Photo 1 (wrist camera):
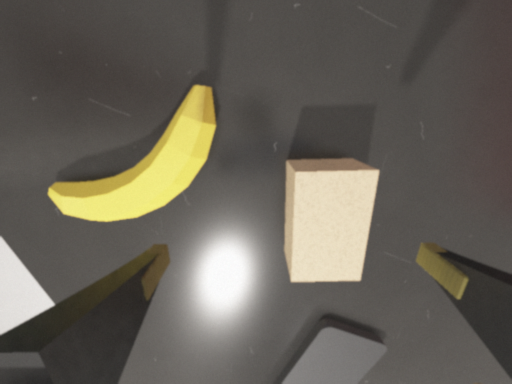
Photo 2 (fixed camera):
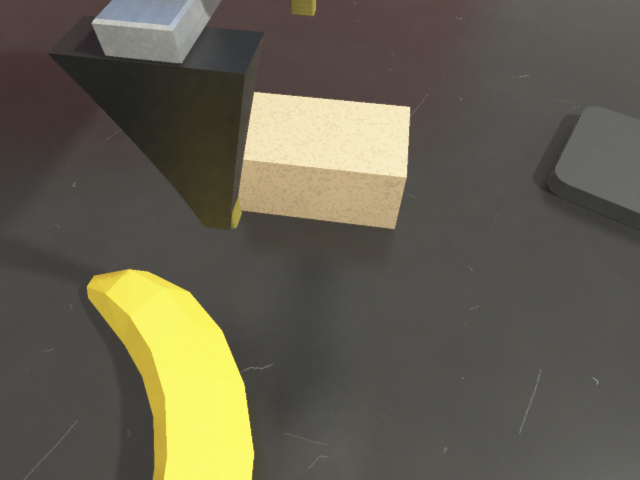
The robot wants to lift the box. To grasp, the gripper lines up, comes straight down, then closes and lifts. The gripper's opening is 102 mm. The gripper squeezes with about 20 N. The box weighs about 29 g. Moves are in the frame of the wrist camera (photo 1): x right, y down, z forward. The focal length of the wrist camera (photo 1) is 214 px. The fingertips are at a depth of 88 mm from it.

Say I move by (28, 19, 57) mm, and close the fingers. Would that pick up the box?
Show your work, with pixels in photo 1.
Open fingertips: (244, 257) and (395, 256)
Their height above the table: 26 mm
Way in: clear.
The fingers overlap it by 8 mm from their tips.
Width at the pads: 44 mm
Once gripped, the pads press on it head-on.
Weight: about 29 g
Center of mass: (322, 218), 24 mm horizontally from the middle of where it's gripped
The pads can hold that.
Answer: Yes

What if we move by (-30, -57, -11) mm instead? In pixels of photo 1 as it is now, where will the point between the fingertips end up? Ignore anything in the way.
(216, 104)

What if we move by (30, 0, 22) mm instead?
(344, 241)

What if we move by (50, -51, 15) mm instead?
(391, 138)
